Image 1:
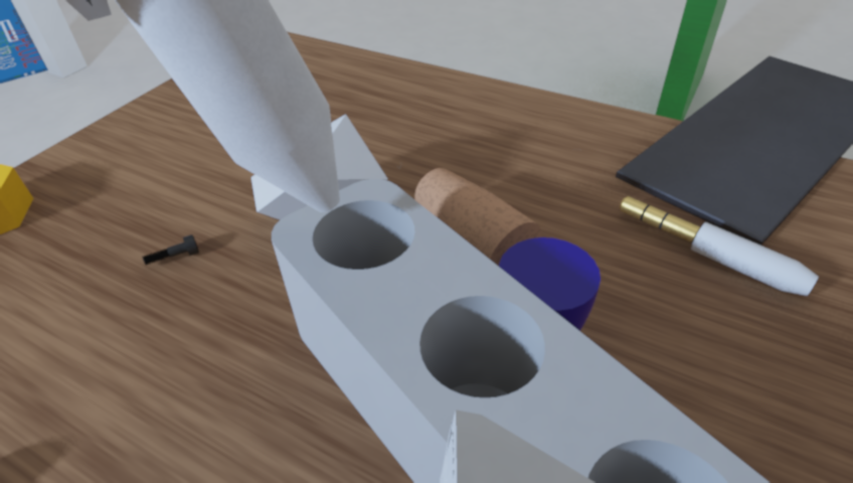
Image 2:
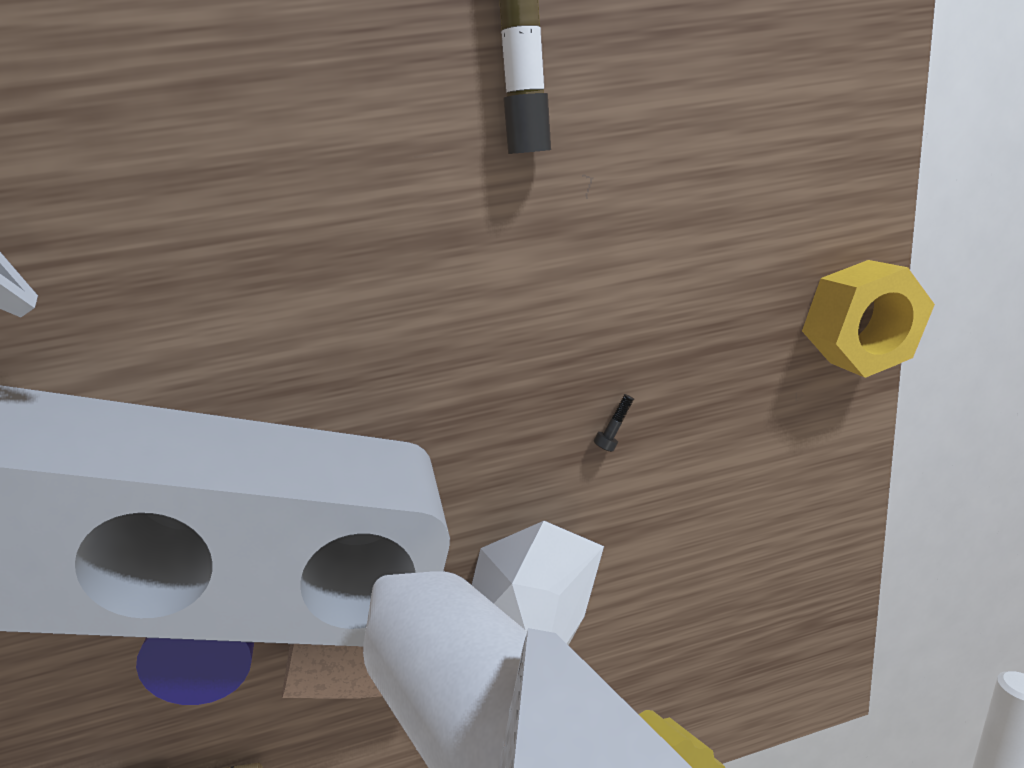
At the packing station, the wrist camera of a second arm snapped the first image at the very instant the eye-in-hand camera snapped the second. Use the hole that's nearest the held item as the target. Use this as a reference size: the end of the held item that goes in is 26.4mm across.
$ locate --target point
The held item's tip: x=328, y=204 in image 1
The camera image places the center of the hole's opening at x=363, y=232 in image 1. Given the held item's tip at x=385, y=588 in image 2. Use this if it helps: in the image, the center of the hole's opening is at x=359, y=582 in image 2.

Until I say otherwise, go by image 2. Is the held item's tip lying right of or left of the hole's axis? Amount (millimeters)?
6 mm right
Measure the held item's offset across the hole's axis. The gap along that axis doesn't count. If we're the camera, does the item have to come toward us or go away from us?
away from us
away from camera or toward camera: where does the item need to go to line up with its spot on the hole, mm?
away from camera, 5 mm
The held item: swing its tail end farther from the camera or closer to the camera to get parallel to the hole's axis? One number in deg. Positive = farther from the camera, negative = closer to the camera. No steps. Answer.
11
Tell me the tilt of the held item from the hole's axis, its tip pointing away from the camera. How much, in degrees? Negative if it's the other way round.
11
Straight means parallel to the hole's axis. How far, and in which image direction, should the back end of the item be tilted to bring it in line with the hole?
18° to the left
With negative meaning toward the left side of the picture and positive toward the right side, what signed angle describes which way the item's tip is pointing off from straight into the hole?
-18°
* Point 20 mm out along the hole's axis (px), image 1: x=355, y=174
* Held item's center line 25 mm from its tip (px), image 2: x=428, y=636
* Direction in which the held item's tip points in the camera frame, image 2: [-0.52, -0.11, 0.85]
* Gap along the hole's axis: 11 mm
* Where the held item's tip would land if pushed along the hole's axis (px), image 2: x=383, y=562
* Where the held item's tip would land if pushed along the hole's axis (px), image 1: x=334, y=233
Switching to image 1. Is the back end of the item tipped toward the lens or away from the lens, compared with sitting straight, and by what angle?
Away from the lens, 8°
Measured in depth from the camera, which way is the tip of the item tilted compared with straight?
Toward the camera
